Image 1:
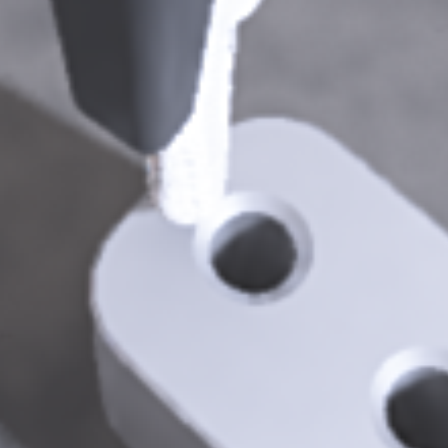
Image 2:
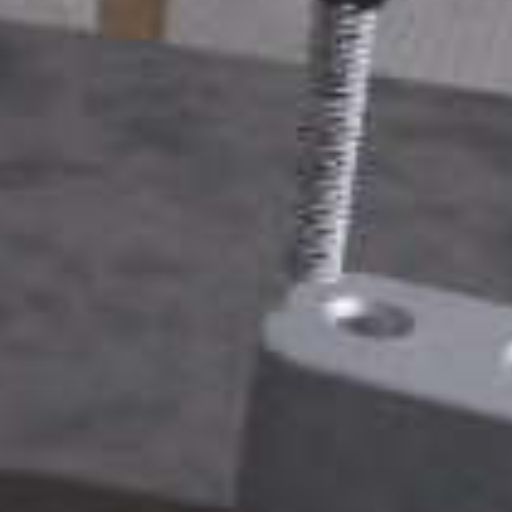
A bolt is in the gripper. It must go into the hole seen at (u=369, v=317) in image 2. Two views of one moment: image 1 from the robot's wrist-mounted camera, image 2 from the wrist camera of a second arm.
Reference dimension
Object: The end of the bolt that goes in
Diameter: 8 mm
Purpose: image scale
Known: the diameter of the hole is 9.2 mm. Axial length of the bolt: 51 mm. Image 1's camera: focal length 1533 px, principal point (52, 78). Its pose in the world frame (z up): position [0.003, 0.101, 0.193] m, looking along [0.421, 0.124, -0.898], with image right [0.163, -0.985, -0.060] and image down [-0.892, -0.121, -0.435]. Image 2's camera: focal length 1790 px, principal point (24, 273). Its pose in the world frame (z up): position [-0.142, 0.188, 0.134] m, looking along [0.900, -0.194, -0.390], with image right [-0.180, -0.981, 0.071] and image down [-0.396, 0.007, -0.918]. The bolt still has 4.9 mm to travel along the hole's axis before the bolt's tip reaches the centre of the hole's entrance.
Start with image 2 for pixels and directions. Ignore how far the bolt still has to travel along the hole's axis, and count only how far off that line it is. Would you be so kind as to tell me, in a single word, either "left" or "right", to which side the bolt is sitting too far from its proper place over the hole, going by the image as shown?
left

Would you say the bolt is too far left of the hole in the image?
Yes

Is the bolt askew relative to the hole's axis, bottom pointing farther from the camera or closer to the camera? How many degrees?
0 degrees
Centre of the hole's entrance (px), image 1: (253, 247)
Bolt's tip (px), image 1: (185, 189)
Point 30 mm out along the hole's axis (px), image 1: (273, 130)
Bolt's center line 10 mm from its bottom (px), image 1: (185, 149)
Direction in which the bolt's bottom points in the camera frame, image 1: [0.07, 0.44, 0.89]
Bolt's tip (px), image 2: (310, 272)
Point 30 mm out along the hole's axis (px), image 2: (404, 98)
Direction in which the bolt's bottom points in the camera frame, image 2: [-0.05, 0.92, 0.39]
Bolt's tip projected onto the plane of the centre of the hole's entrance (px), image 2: (305, 307)
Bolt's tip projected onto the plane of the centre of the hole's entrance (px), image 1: (184, 206)
